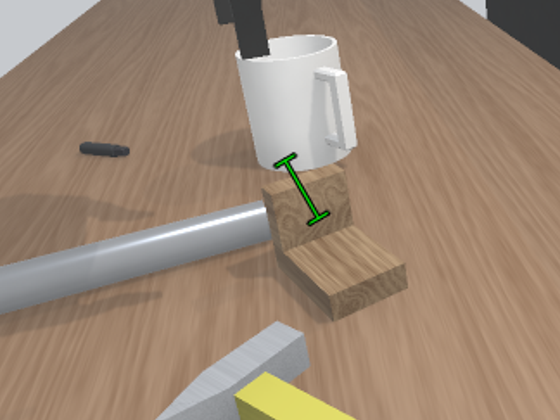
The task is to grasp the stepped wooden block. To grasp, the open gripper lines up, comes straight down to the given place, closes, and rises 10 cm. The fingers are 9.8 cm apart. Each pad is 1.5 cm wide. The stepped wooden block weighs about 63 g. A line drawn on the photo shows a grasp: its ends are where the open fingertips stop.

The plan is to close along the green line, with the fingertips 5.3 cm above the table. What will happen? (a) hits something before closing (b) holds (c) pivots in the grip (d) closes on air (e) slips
b
